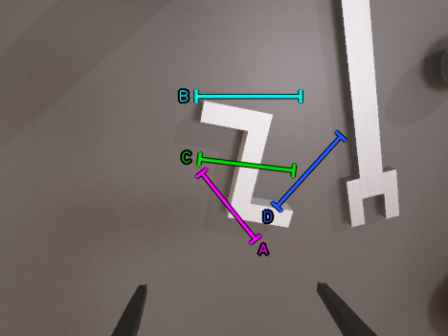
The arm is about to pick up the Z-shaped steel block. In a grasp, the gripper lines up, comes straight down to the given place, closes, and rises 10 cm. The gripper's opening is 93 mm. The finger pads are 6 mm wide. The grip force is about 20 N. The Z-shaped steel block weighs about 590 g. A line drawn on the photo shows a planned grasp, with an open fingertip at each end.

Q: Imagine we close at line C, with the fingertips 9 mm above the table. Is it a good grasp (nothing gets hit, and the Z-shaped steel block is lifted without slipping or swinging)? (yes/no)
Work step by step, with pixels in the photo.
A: Open fingertips: (199, 159) and (293, 170)
Way in: clear.
The fingers overlap it by 13 mm from their tips.
Width at the pads: 17 mm
Once gripped, the pads press on it head-on.
Weight: about 590 g
Center of mass: (247, 165), 1 mm horizontally from the middle of where it's gripped
The pads can hold that.
Answer: yes
